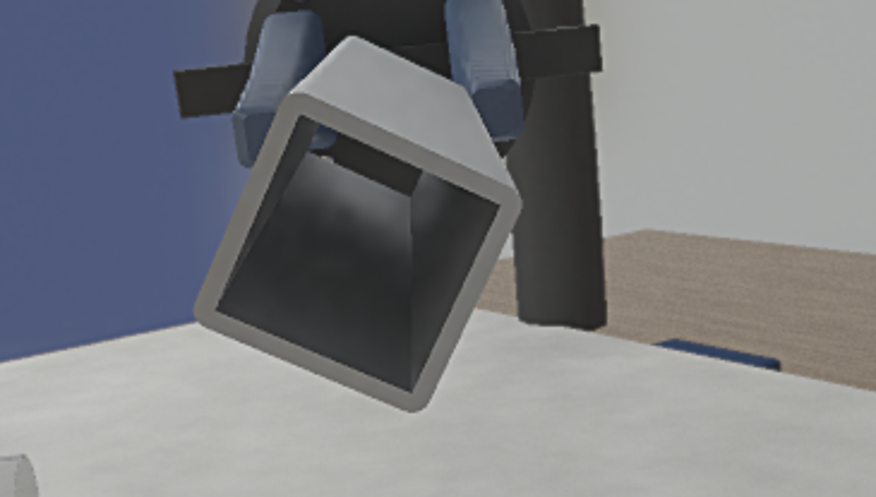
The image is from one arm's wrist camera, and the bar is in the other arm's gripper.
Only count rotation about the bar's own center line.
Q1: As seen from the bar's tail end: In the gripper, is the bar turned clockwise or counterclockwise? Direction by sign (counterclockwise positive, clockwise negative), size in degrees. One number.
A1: 31

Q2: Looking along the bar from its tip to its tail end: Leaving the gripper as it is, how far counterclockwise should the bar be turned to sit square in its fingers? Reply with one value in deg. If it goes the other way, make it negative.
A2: 31

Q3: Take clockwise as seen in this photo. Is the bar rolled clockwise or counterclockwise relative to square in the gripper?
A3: Clockwise

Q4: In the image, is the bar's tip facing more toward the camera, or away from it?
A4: Toward
